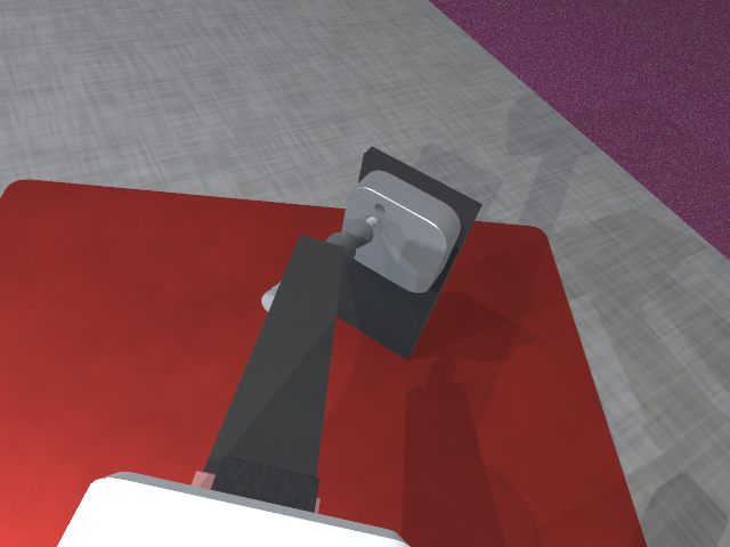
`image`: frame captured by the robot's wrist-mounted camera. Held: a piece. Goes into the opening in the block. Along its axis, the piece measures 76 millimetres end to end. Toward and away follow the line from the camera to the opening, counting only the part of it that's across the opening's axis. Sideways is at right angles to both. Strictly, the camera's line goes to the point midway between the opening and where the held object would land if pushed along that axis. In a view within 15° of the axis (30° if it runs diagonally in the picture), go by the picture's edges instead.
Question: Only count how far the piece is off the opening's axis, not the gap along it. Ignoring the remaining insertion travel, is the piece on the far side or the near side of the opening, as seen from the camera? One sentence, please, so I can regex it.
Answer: It is on the far side.

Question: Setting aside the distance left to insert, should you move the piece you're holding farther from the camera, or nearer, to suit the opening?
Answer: Nearer

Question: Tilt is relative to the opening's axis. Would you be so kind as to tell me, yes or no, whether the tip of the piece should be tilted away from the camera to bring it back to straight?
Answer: No
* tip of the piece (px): (375, 220)
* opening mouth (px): (379, 208)
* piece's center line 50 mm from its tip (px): (313, 270)
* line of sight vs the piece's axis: 36 degrees
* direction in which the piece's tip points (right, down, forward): [0.48, -0.45, 0.75]
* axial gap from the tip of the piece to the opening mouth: 0.003 m
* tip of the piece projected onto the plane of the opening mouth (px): (379, 216)
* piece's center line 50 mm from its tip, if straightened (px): (310, 292)
